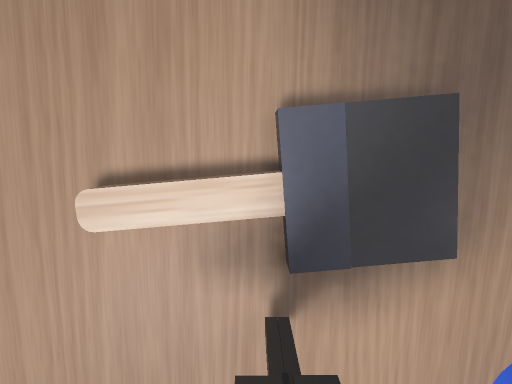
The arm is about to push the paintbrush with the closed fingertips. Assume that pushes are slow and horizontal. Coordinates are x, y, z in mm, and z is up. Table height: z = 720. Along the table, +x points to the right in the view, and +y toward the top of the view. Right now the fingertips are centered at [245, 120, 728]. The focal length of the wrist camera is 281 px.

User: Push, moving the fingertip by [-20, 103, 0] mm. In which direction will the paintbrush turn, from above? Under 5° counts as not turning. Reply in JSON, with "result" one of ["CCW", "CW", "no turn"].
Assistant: {"result": "CW"}
